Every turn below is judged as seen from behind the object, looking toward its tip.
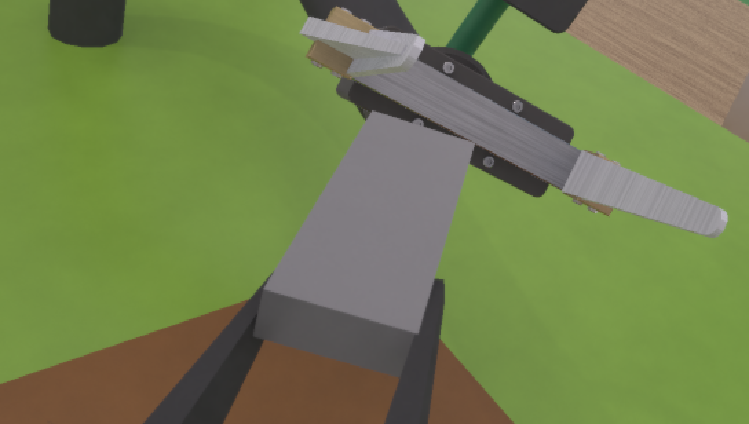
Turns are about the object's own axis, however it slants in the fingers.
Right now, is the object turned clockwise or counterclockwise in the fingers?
Clockwise

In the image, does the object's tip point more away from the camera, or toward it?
Away
